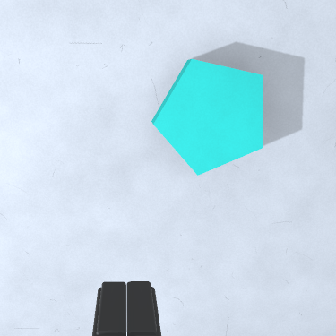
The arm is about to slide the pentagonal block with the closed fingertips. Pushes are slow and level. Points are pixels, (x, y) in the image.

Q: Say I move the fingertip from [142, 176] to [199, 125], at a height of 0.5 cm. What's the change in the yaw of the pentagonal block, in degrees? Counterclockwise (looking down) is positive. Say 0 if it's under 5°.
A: 0
